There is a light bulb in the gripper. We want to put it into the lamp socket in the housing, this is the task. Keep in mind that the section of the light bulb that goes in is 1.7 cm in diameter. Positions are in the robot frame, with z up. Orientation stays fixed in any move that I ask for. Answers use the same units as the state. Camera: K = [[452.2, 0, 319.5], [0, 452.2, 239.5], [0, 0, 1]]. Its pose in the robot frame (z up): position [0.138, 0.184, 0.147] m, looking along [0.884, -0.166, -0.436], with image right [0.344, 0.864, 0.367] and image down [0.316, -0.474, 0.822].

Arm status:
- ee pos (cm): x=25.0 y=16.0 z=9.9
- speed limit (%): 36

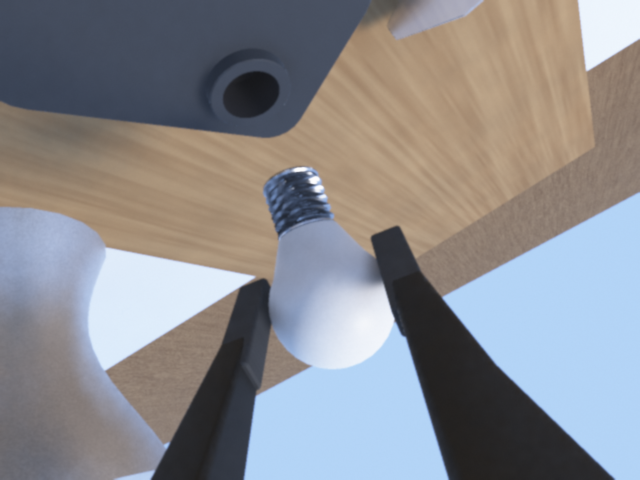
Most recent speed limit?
36%
